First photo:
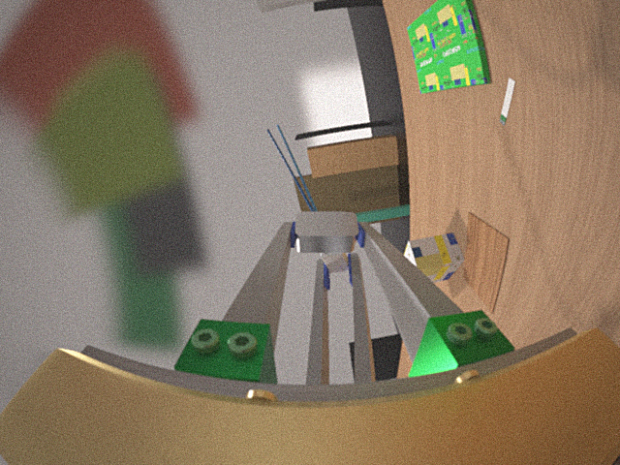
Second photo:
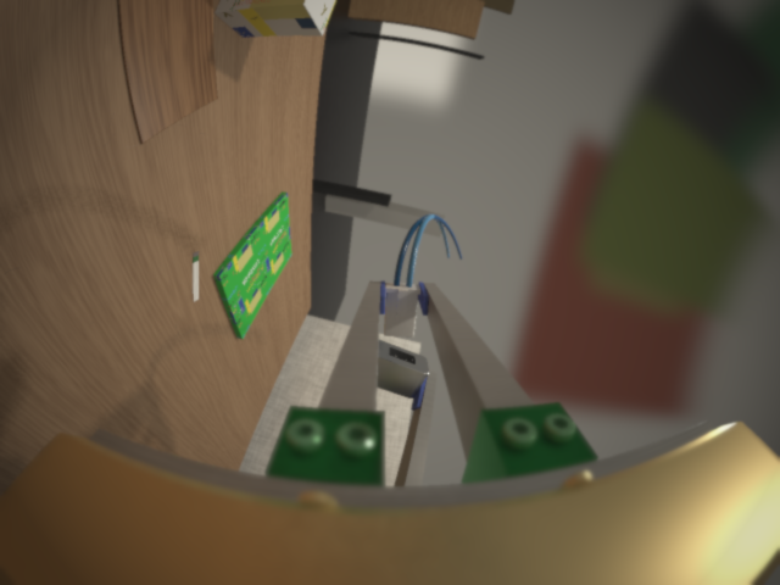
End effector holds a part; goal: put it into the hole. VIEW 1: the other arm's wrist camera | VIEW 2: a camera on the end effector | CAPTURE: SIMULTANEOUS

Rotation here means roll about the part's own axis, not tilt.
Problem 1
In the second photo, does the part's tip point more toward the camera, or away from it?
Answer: Away
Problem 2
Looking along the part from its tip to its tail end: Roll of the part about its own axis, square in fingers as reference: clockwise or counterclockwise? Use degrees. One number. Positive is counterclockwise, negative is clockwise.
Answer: 0
